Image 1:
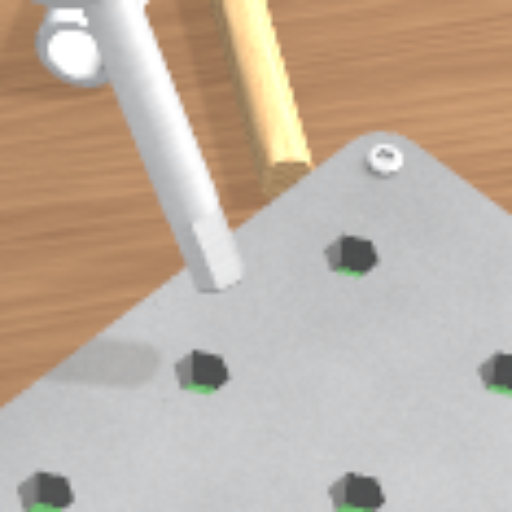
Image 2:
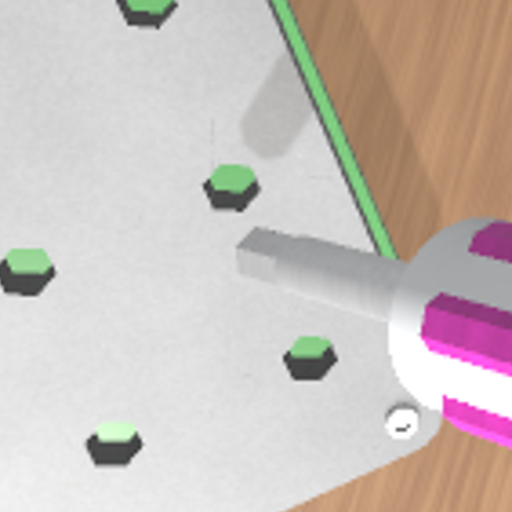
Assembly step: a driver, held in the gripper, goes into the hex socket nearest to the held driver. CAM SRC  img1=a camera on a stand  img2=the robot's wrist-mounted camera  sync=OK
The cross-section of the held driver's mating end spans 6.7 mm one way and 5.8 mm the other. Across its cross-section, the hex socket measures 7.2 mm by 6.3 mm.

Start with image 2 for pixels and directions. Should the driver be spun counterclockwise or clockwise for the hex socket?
Counterclockwise
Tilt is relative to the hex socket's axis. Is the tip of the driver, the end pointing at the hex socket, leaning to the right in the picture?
No
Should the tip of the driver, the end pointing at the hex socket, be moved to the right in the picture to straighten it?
Yes
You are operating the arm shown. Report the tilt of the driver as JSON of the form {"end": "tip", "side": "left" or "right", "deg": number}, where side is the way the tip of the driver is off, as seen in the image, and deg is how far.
{"end": "tip", "side": "left", "deg": 29}
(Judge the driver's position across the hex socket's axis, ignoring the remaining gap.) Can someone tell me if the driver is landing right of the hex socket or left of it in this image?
It's landing right of it.
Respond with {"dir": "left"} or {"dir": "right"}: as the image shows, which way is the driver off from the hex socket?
{"dir": "right"}
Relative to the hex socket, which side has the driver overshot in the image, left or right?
Right
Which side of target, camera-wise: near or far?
Far.
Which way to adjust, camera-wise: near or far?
Near.
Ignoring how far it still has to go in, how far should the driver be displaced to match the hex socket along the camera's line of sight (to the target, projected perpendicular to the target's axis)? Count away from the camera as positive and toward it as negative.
-3 mm
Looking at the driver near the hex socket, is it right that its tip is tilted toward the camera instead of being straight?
No
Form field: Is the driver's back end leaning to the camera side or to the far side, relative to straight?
The back end leans 14° to the camera side.
